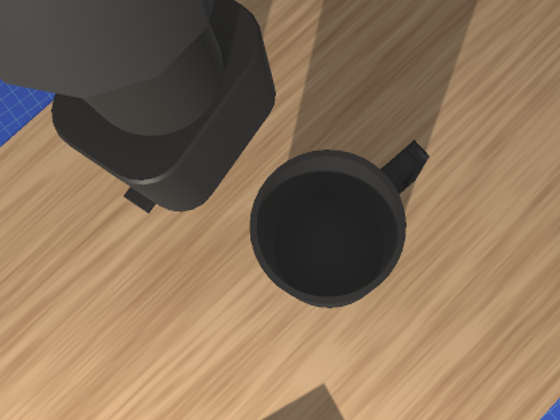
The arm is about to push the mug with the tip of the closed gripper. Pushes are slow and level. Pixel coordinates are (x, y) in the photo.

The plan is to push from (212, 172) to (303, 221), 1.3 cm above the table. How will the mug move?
It slides along with almost no turn.
